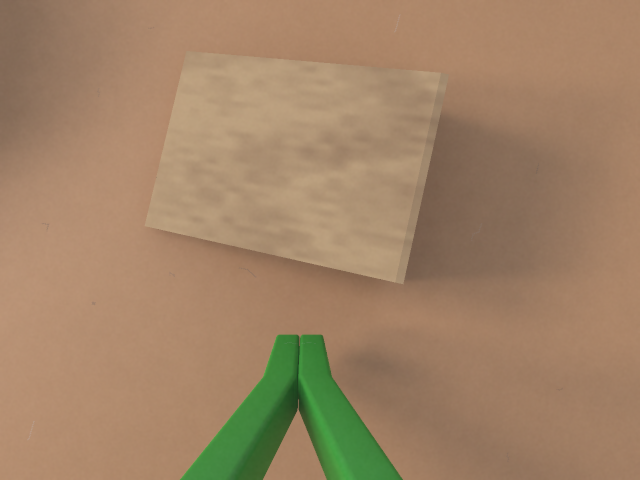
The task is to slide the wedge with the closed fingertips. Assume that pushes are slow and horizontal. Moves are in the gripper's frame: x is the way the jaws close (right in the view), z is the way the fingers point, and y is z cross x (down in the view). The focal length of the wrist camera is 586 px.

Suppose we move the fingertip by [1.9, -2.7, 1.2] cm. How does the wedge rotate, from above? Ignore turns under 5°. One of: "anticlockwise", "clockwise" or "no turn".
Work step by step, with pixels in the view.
The push goes from [300, 352] to [369, 243].
In the view, it goes mostly up.
The center of mass is at [320, 168].
The push's line passes right of the center of mass.
Pushing up, right of the center of mass, turns it counterclockwise.
Answer: anticlockwise
